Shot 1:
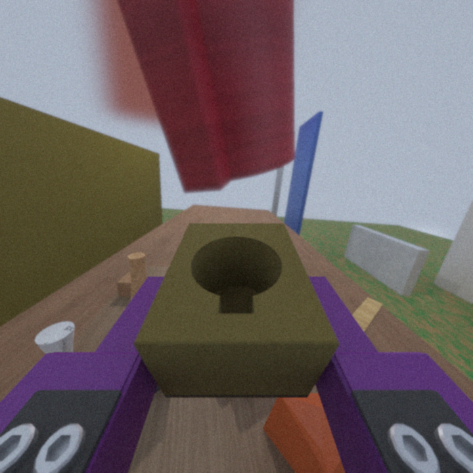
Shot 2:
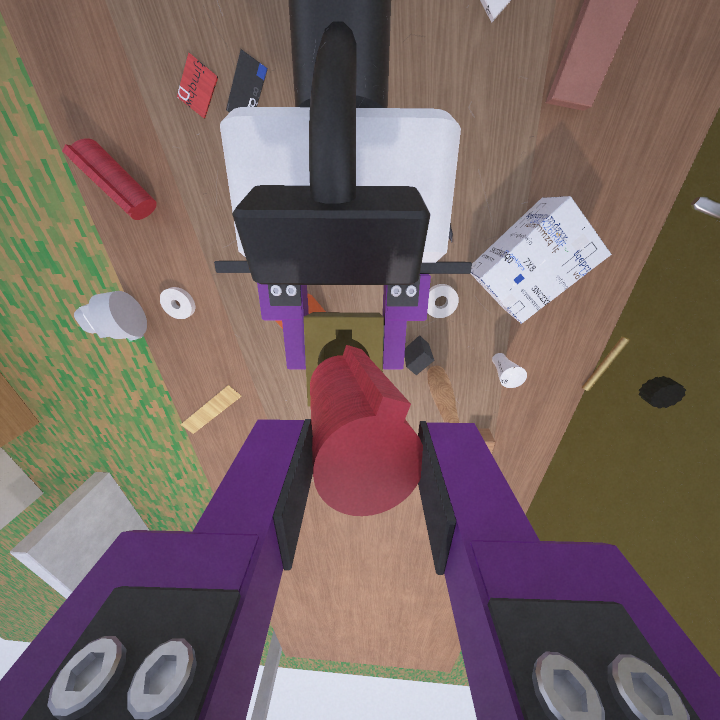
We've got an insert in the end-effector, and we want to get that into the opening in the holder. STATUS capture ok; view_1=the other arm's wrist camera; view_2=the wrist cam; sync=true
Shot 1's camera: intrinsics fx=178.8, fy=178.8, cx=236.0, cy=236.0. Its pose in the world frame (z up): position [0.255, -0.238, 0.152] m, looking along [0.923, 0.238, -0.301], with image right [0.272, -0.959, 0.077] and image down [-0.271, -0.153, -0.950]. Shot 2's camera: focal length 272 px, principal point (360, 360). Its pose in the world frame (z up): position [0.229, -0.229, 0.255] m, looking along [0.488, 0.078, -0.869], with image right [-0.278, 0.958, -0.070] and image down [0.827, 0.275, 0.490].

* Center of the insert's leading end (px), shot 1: (236, 165)
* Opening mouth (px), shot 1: (236, 260)
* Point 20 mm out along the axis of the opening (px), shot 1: (236, 202)
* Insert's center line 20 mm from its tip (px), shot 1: (216, 53)
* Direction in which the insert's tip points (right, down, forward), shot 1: [0.18, 0.83, 0.53]
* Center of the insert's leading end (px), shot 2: (341, 385)
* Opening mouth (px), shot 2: (344, 363)
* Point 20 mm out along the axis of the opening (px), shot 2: (342, 374)
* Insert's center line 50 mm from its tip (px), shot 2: (363, 447)
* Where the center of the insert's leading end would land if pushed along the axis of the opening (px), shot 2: (344, 367)
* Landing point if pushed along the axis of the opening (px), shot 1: (236, 256)
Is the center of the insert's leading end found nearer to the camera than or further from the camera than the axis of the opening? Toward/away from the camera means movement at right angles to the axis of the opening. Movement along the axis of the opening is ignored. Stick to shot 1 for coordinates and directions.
Further
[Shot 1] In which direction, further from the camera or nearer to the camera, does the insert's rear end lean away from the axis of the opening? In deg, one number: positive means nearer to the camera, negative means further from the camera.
-1
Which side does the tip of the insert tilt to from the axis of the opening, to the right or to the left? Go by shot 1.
Right
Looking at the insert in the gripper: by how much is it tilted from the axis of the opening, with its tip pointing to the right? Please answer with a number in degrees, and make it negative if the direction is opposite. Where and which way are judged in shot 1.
10
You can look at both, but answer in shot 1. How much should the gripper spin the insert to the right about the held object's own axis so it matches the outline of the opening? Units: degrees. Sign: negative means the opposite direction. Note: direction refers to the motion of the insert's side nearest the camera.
19
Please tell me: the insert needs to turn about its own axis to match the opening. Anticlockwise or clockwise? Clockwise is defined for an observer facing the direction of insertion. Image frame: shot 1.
Anticlockwise
